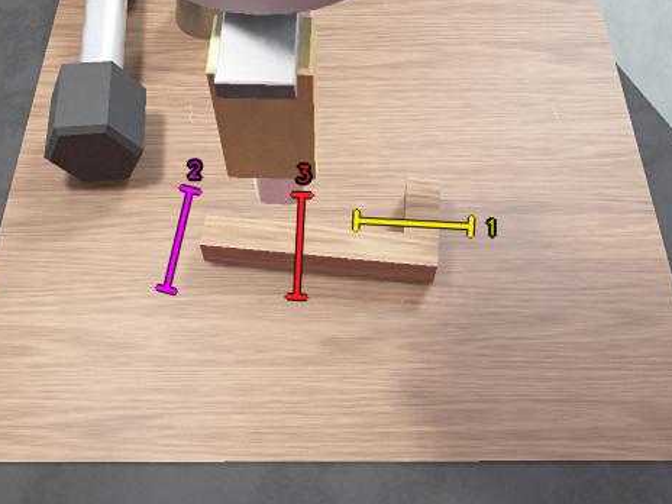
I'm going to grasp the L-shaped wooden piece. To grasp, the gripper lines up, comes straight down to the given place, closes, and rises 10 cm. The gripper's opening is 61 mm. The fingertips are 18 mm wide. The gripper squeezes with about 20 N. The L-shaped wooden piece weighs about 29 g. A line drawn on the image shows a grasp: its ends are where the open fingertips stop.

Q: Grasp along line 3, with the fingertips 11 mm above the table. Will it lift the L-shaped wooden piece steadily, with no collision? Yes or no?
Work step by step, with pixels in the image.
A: Open fingertips: [296, 297] and [301, 195]
Way in: clear.
The fingers overlap it by 6 mm from their tips.
Width at the pads: 17 mm
Once gripped, the pads press on it about 5° from head-on.
Weight: about 29 g
Center of mass: [343, 240], 23 mm horizontally from the middle of where it's gripped
The pads can hold that.
Answer: Yes
